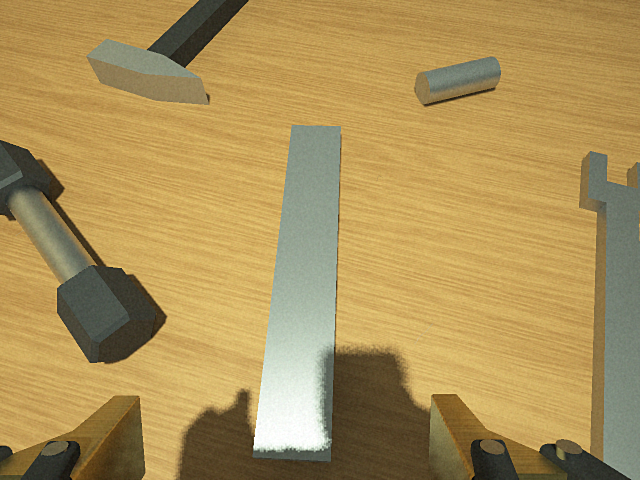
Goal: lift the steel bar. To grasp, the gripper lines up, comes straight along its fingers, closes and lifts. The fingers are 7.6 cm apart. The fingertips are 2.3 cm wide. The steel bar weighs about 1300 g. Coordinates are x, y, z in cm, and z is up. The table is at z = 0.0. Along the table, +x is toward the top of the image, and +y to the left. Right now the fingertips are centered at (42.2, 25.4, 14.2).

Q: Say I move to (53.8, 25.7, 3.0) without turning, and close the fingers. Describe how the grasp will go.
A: The fingers miss it, and close on air.

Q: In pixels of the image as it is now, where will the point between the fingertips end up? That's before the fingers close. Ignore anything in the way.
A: (302, 258)

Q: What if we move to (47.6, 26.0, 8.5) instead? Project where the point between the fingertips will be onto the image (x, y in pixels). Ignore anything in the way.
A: (289, 319)

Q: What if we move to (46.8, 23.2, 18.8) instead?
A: (379, 189)

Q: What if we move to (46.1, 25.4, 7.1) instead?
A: (301, 359)
